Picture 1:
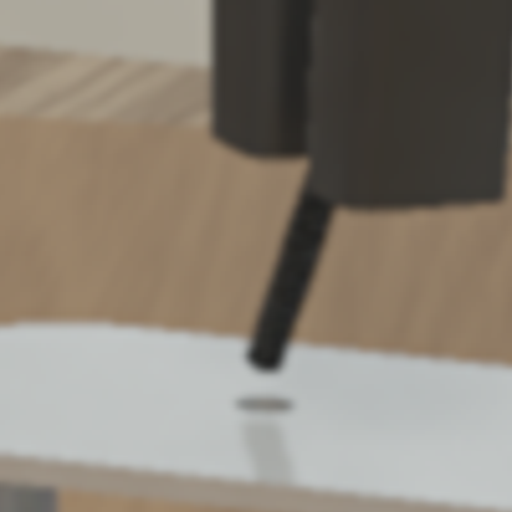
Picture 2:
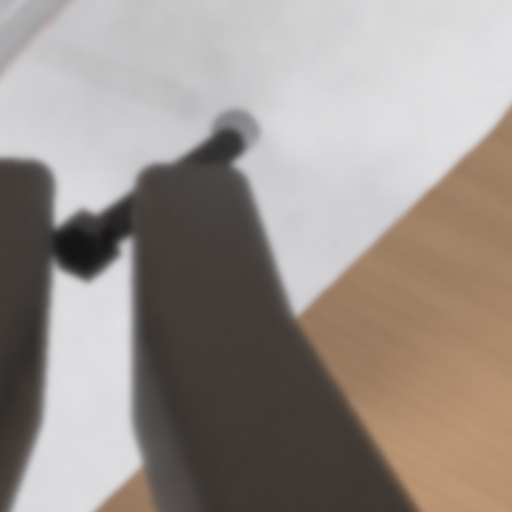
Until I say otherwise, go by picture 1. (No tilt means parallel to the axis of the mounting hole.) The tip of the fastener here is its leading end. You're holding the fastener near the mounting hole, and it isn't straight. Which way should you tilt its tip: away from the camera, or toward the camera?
toward
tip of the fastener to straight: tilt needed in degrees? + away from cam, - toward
-27°
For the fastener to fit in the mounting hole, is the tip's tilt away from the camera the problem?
Yes
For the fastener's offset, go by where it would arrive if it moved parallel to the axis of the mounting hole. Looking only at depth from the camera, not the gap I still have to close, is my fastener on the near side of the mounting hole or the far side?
It's on the near side.
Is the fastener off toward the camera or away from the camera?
toward the camera
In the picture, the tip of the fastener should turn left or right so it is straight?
right
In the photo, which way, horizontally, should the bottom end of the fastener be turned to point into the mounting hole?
Right
